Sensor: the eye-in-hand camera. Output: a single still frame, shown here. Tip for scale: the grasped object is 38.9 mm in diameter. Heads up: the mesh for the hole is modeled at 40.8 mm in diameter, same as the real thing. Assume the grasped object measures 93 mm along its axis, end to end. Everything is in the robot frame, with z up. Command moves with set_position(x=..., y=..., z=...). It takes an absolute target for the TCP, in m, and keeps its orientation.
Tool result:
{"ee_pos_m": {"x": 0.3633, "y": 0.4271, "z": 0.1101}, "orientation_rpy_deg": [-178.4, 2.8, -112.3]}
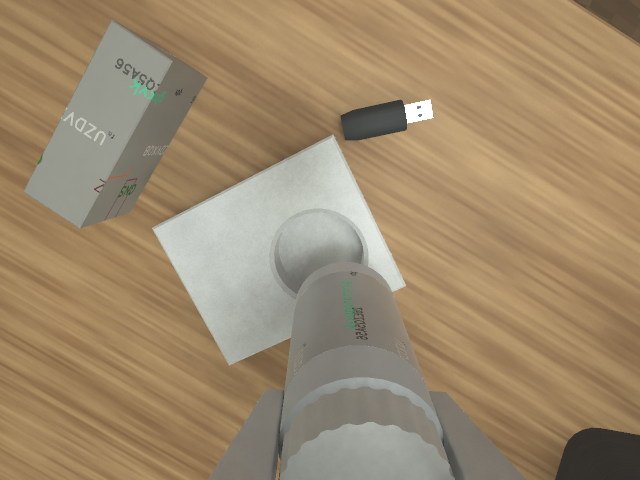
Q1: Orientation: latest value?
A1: [-178.4, 2.8, -112.3]
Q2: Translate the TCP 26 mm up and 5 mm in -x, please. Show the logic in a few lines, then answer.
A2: Now at {"x": 0.3633, "y": 0.4271, "z": 0.1101}
Move by {"x": -0.0050, "y": 0.0000, "z": 0.0260}
x: 0.3633 - 0.0050 = 0.3583
y: 0.4271 + 0.0000 = 0.4271
z: 0.1101 + 0.0260 = 0.1361
Answer: set_position(x=0.3583, y=0.4271, z=0.1361)
